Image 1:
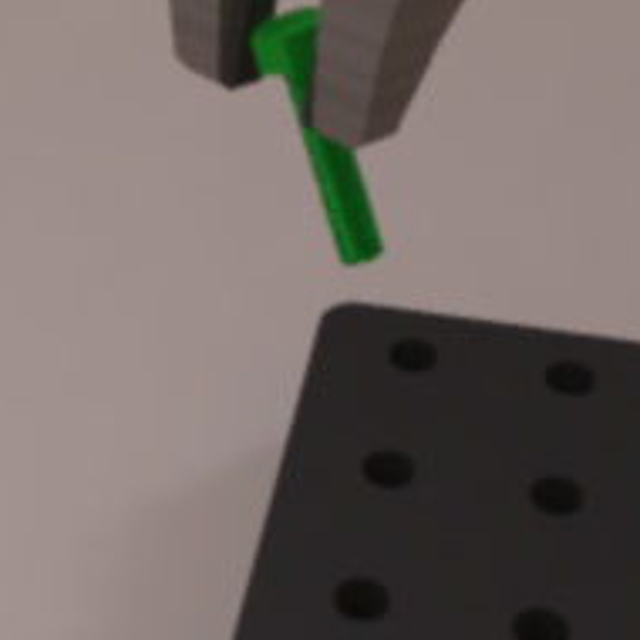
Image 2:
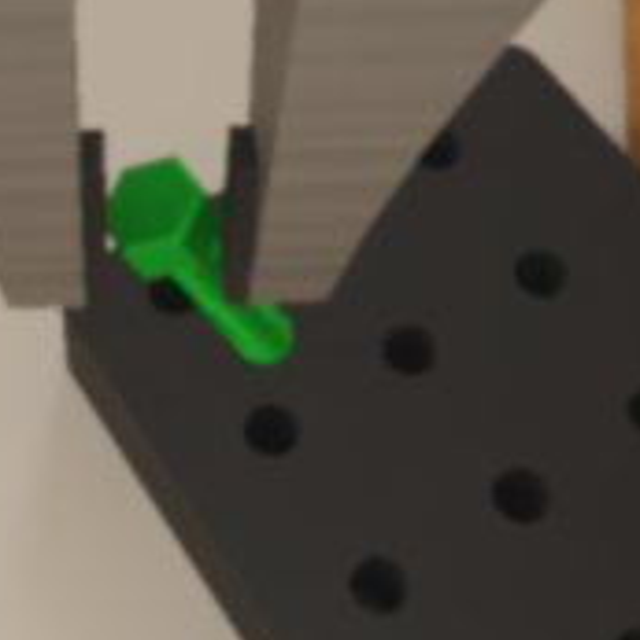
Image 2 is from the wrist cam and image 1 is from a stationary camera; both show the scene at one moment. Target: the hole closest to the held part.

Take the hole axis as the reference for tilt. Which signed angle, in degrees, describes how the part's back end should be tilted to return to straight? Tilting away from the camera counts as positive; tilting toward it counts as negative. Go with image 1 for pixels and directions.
-17°
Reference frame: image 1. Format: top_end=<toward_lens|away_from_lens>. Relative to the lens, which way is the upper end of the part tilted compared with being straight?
top_end=away_from_lens
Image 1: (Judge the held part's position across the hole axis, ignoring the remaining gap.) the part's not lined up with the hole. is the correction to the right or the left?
to the right
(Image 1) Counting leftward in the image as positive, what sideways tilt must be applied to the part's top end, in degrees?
-19°
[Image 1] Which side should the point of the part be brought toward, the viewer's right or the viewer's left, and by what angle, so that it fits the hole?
The viewer's left, 19°
